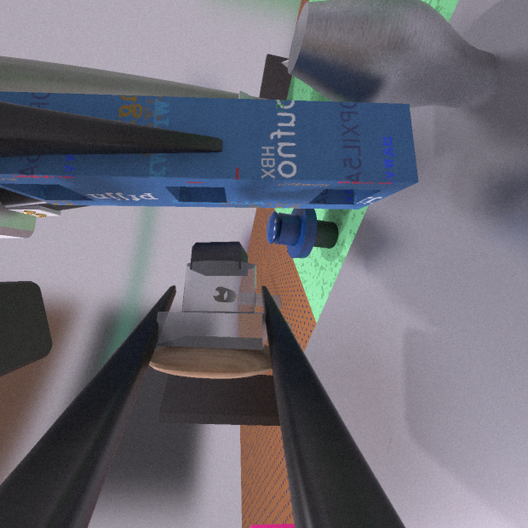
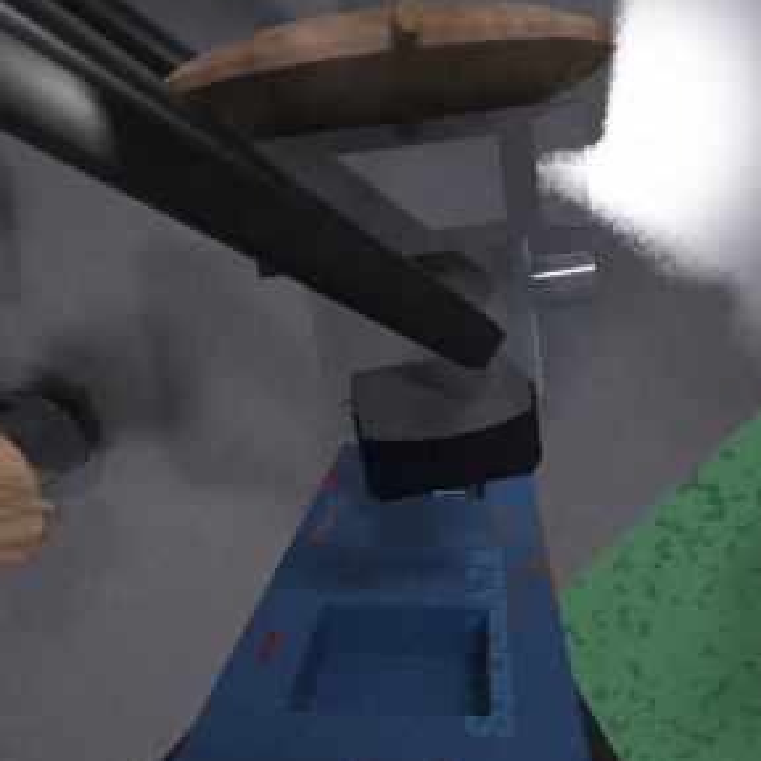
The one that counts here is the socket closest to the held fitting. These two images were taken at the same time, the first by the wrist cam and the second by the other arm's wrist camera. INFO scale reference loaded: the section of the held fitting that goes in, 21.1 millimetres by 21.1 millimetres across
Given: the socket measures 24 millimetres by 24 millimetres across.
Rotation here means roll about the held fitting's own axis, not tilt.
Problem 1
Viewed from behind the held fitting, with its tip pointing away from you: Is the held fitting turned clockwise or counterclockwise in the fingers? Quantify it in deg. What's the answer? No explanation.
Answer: Counterclockwise, 10 deg
